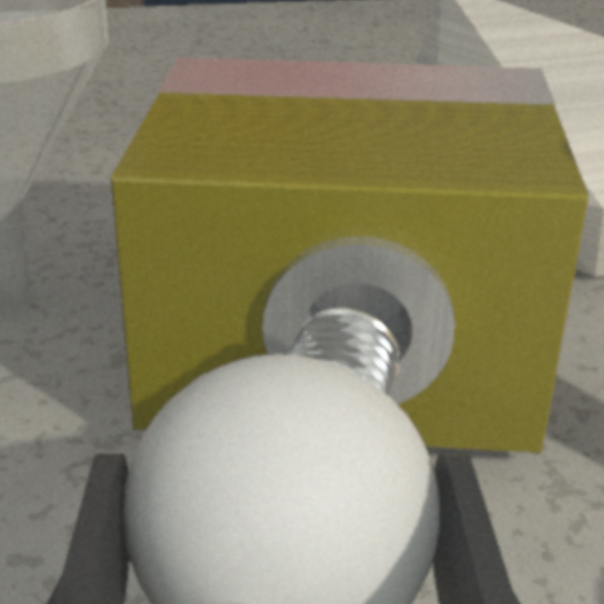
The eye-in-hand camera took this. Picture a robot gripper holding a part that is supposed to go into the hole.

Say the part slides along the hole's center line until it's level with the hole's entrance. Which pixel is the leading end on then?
x=350, y=319

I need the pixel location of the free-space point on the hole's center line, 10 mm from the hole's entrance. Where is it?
x=355, y=364

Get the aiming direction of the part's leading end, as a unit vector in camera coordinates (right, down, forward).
[0.27, -0.55, 0.79]

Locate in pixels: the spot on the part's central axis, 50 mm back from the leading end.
x=257, y=567

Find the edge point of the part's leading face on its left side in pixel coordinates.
x=299, y=346

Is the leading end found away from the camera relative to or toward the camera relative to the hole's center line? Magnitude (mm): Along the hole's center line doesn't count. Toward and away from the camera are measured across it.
Toward, 2.3 mm

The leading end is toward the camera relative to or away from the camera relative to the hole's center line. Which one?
Toward

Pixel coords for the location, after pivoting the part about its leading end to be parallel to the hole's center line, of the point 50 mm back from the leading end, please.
x=332, y=577

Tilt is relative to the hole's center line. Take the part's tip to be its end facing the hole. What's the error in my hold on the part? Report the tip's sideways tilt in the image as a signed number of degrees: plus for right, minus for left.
10°

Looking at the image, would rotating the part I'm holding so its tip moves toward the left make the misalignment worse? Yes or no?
No

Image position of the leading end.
x=347, y=354
